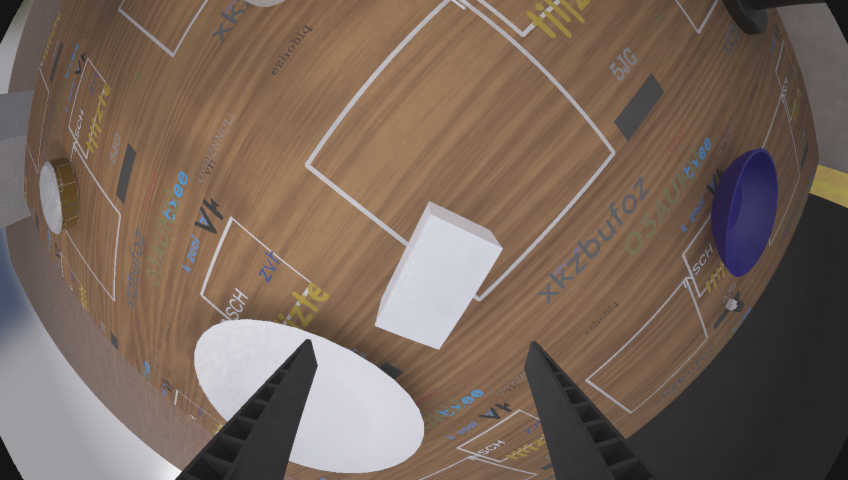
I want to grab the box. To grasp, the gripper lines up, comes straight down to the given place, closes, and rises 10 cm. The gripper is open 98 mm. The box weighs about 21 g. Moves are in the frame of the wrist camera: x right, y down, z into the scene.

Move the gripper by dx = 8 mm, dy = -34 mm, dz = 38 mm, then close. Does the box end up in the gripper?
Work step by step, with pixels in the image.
Open fingertips: (348, 272) and (521, 273)
Their height above the table: 17 mm
Way in: clear.
The fingers overlap it by 13 mm from their tips.
Width at the pads: 48 mm
Once gripped, the pads press on it about 10° from head-on.
Weight: about 21 g
Center of mass: (434, 277), 3 mm horizontally from the middle of where it's gripped
The pads can hold that.
Answer: Yes

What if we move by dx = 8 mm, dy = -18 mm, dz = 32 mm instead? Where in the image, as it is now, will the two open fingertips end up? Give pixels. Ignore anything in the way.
(346, 302) and (523, 303)

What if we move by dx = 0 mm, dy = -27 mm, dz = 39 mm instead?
(335, 284) and (507, 286)

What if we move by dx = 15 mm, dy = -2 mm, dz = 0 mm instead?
(345, 352) and (557, 349)

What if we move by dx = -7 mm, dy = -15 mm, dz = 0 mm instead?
(298, 321) and (516, 326)

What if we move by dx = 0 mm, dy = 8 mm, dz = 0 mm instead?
(316, 369) and (525, 371)

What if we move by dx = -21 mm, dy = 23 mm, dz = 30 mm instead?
(302, 366) and (470, 374)

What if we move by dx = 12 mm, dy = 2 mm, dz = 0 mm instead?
(338, 359) and (549, 357)

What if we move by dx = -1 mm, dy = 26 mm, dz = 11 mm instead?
(325, 389) and (513, 391)
